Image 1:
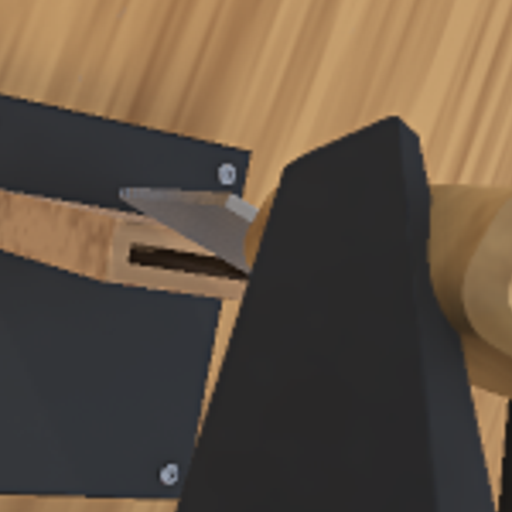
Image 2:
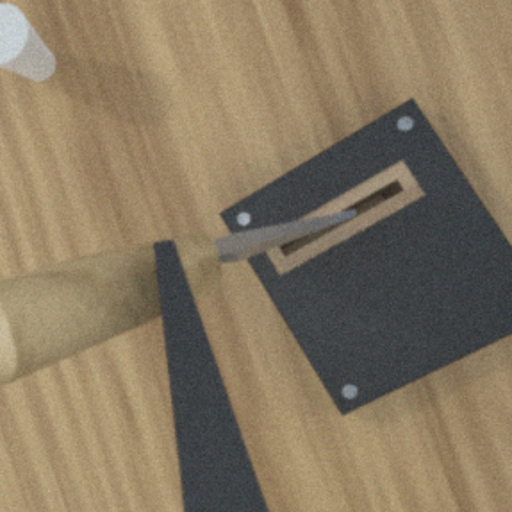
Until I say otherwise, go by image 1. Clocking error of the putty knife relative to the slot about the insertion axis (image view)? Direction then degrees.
CW 20 deg

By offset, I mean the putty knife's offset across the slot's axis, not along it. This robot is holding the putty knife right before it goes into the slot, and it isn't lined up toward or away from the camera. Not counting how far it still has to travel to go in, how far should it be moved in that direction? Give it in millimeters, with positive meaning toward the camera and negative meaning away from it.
-8 mm

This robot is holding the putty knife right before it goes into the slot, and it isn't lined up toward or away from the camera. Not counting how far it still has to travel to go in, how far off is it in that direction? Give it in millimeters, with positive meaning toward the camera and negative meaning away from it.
+8 mm

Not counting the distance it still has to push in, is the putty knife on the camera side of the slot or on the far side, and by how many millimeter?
On the camera side, 8 mm.

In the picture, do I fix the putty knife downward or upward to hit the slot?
Fix it downward in the picture.

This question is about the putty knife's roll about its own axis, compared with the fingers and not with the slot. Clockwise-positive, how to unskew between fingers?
+3°

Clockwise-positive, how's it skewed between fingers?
-3°

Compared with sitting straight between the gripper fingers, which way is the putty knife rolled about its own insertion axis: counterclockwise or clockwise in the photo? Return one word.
counterclockwise

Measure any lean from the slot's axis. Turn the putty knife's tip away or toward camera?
toward
